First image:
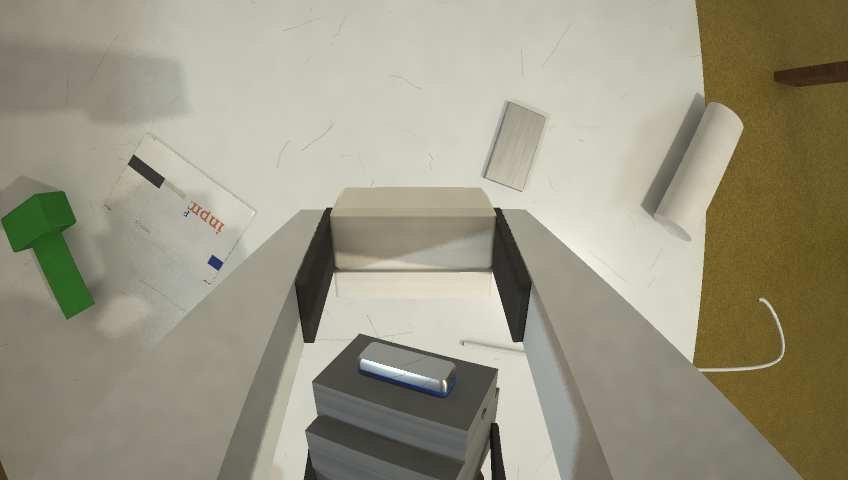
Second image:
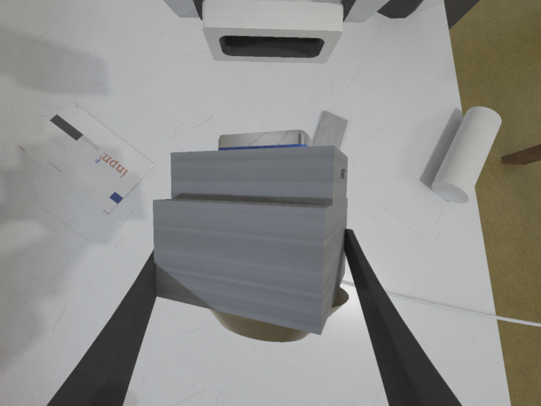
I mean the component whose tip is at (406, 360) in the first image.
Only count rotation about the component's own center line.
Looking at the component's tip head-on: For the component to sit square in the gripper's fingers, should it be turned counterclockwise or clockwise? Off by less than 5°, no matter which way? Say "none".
Counterclockwise
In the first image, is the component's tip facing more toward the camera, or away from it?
Toward
